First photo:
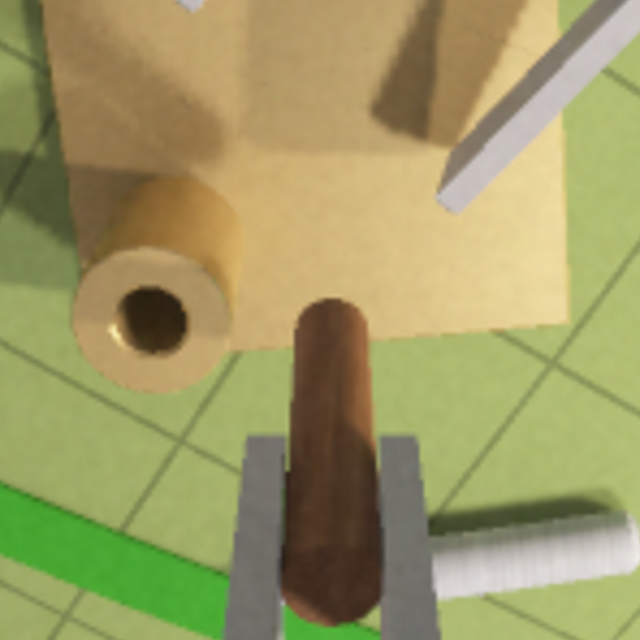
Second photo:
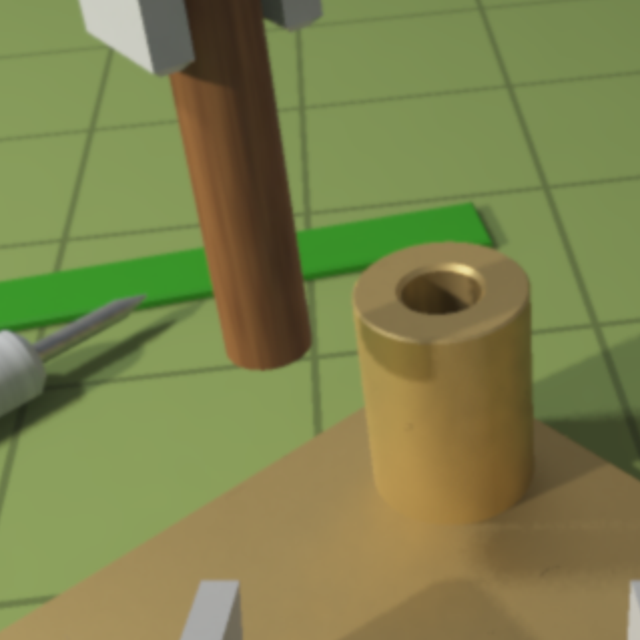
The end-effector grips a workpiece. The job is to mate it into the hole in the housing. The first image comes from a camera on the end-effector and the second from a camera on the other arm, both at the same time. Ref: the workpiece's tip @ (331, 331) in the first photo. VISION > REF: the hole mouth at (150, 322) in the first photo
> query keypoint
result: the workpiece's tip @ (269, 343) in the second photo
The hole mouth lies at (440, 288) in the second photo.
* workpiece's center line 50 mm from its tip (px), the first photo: (331, 507)
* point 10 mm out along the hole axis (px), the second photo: (436, 229)
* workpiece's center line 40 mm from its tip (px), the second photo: (217, 55)
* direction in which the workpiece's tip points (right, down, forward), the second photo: [0.06, 0.79, 0.61]
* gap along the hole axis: 5 mm
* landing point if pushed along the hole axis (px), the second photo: (274, 375)
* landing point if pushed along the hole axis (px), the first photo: (331, 317)
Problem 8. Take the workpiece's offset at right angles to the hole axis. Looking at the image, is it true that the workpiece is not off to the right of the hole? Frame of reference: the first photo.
No
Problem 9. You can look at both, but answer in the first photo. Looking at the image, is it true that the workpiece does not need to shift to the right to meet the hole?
Yes
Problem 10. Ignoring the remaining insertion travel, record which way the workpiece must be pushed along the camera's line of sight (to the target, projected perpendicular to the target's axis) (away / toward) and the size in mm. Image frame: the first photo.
Away, 6 mm
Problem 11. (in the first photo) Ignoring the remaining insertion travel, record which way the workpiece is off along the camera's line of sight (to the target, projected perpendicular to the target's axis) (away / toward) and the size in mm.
Toward, 6 mm
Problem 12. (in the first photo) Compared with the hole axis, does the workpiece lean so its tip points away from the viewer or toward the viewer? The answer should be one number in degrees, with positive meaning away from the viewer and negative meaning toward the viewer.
0.0
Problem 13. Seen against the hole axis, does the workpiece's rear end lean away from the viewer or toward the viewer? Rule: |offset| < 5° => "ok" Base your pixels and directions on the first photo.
ok
